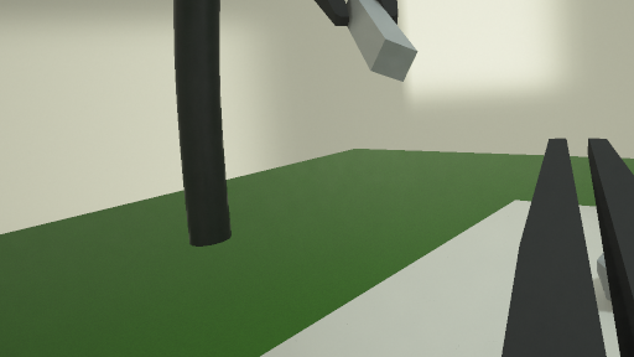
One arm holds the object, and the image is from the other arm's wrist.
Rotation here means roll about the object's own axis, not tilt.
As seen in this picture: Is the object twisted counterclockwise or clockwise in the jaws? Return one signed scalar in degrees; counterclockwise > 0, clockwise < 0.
-24
